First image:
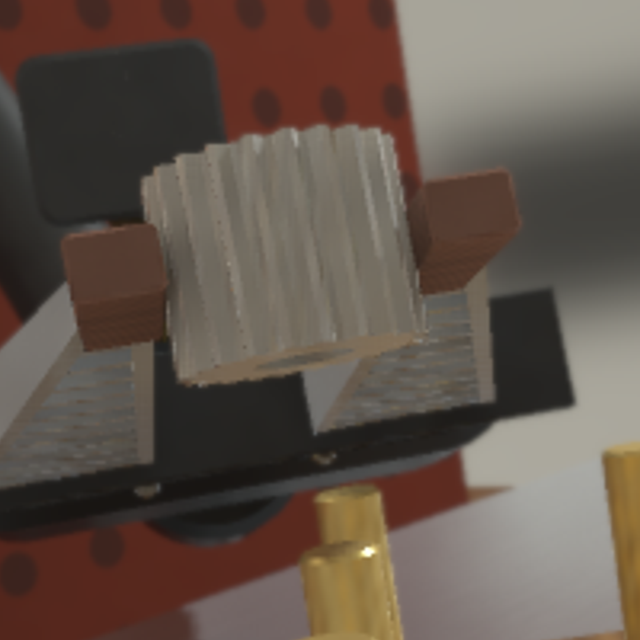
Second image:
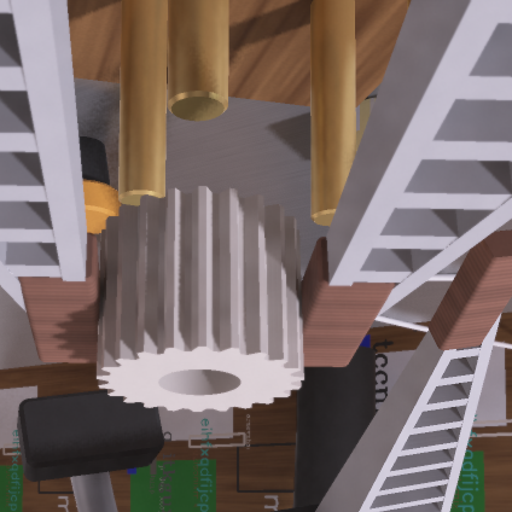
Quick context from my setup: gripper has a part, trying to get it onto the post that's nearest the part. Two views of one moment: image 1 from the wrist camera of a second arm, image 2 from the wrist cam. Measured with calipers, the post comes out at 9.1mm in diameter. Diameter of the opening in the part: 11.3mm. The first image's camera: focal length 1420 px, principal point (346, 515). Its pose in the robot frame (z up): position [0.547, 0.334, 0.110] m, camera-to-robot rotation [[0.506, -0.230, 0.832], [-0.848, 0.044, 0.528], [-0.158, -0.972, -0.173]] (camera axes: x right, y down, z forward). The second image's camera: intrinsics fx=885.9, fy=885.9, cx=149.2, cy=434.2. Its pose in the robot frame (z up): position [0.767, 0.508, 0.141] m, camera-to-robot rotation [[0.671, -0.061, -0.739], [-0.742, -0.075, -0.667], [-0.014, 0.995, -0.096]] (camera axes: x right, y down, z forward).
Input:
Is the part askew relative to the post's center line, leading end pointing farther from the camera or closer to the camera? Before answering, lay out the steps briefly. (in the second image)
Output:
If it were straight, the part would be seen about 72° from end-on
It's seen about 63° from end-on
Its back end leans 72 - 63 = 9° closer to the camera, so its leading end points farther from the camera
So: farther
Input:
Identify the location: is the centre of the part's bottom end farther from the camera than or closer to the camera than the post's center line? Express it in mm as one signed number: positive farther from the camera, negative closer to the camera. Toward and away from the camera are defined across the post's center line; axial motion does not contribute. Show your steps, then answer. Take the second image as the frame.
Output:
The second image: leading end at (199, 238), post at (197, 109)
The first image: leading end at (304, 359), post at (337, 549)
Let g be the gap along the axis, d the offset away from the second image's camera, and s the offset to the right in the second image
s ≈ 0.5 mm
In the second image it looks 17.4 mm out along the axis: 0.9 g + 0.43 d = 17.4
In the first image it looks 21.3 mm out along the axis: 0.98 g - 0.19 d + 0.04 s = 21.3
Solving: g = 21.0 mm, d = -3.5 mm
So: -3.5
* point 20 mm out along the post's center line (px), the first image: (308, 370)
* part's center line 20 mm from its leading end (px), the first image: (269, 181)
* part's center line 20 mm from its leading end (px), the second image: (199, 370)
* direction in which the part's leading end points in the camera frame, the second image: [0.02, -0.97, 0.26]
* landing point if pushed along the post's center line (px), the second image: (201, 97)
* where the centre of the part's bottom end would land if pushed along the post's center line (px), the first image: (334, 543)
